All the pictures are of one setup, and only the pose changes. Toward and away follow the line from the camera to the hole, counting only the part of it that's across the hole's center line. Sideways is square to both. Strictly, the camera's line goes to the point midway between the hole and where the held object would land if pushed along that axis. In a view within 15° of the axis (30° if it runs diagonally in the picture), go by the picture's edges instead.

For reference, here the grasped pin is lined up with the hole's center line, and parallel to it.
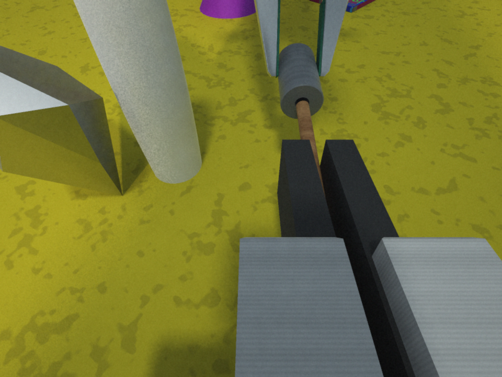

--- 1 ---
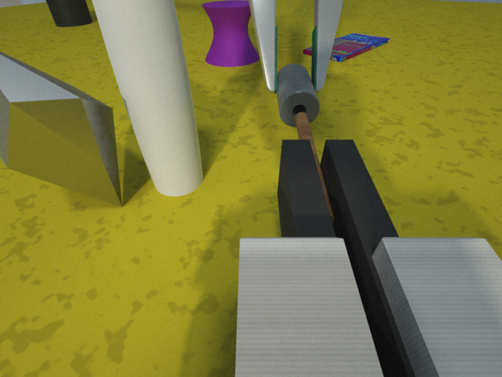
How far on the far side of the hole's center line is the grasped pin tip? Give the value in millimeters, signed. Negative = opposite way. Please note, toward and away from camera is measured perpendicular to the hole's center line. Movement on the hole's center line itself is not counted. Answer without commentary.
0.3

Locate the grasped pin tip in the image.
(301,117)

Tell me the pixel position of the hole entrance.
(299,110)

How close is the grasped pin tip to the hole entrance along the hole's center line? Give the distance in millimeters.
4.7 mm

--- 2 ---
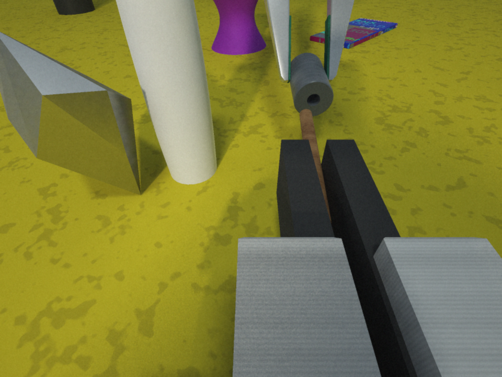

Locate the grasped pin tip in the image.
(305,114)

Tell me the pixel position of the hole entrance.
(313,100)

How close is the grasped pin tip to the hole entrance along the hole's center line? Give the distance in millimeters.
10.6 mm
